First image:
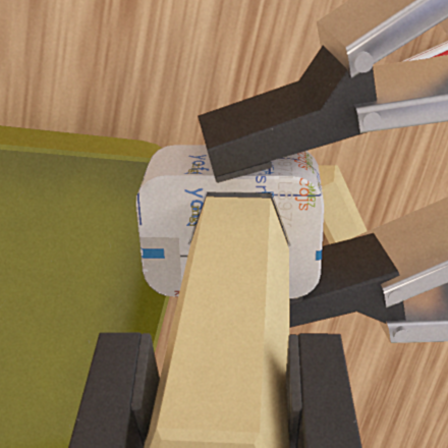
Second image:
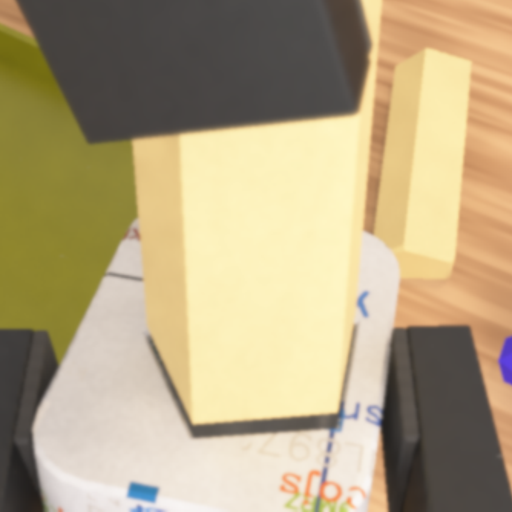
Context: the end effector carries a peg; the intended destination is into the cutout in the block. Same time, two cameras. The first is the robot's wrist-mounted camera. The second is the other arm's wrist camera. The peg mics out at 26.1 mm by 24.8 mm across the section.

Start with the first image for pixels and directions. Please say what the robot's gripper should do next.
It's lined up and straight, so slide it straight in.
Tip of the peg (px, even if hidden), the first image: (239, 231)
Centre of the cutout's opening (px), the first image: (239, 230)
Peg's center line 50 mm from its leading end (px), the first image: (222, 376)
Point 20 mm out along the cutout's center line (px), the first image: (235, 276)
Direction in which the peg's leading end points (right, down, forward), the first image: [0.07, -0.49, 0.87]
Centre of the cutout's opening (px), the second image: (255, 353)
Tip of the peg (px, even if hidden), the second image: (255, 351)
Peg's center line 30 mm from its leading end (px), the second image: (257, 149)
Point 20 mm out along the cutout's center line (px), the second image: (260, 230)
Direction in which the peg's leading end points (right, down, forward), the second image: [-0.01, 0.84, 0.54]
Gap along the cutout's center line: 0.5 mm
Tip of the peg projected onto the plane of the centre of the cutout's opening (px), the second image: (255, 354)
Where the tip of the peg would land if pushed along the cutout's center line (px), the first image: (239, 230)
